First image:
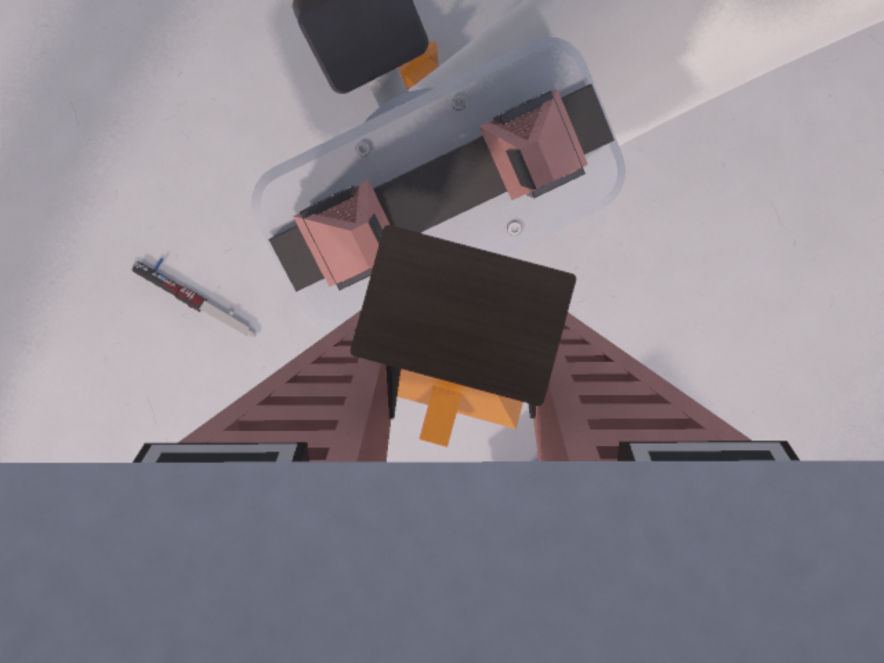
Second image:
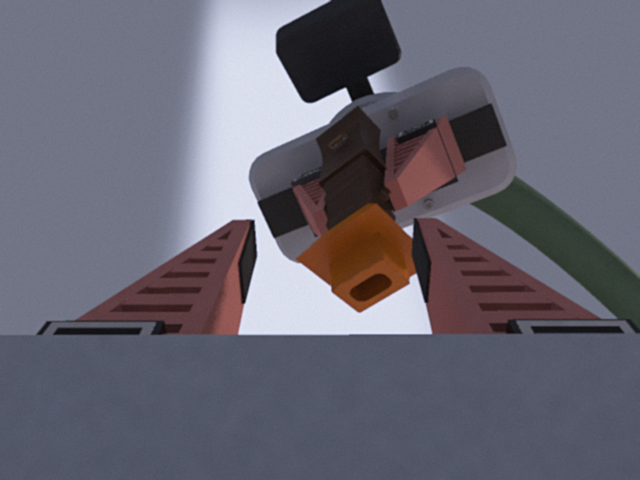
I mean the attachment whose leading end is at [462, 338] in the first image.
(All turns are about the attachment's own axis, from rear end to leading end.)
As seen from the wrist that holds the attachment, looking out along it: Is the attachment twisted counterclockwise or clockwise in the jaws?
clockwise
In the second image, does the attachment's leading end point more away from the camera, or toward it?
toward
